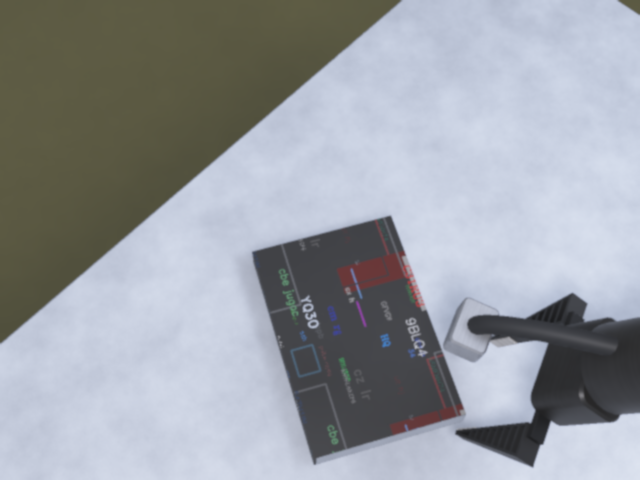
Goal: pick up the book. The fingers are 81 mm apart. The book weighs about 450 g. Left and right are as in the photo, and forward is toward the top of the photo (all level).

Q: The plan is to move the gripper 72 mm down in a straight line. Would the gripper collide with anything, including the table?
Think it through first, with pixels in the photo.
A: Path of the gripper's tip: (477, 387) to (465, 412)
Height above the table: 42 mm to -30 mm
After 40 mm, a finger hits the table at (458, 448).
Answer: Yes.
